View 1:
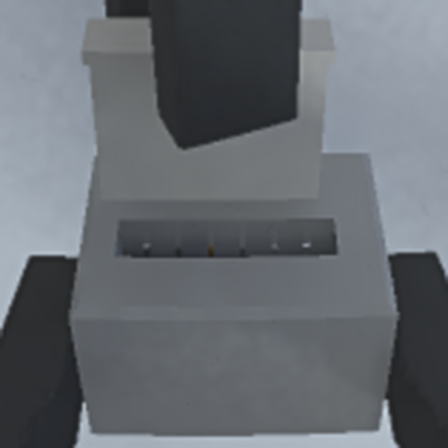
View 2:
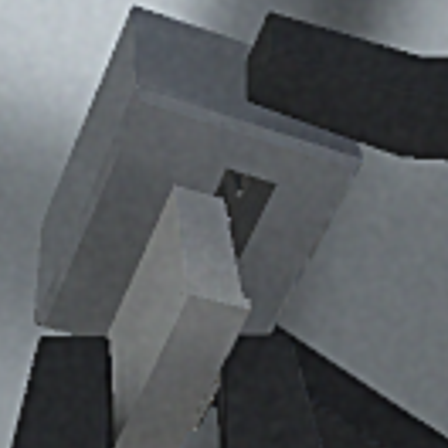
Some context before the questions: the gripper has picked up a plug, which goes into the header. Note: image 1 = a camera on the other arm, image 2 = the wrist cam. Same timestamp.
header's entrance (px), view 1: (226, 238)
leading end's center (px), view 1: (209, 184)
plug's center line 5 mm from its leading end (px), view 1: (209, 156)
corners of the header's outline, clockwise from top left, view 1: (118, 219), (334, 217), (338, 255), (114, 257)
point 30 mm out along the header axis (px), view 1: (223, 50)
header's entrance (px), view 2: (209, 261)
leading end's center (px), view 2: (159, 277)
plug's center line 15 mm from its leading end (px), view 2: (166, 349)
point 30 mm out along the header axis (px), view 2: (228, 411)
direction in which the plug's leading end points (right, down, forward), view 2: [-0.08, -0.33, 0.94]
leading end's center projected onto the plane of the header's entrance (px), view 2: (158, 260)
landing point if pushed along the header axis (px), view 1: (210, 205)
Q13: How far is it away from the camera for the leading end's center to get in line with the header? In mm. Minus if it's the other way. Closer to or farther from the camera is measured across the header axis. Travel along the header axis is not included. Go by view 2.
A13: +0.9
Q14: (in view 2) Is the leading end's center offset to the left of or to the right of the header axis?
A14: left
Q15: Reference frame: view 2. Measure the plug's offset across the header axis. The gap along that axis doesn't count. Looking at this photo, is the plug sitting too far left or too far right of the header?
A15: It's sitting too far left.
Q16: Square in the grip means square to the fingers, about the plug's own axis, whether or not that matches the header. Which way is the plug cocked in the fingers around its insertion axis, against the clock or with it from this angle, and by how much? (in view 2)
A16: With the clock, 21°
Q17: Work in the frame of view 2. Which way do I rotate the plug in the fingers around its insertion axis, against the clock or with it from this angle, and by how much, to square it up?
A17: Against the clock, 21°
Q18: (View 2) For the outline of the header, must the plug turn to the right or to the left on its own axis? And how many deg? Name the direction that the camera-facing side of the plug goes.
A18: 1° right
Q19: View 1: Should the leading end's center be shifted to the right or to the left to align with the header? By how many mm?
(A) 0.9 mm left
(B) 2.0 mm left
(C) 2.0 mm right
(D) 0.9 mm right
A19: C
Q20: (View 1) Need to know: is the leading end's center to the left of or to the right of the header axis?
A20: left
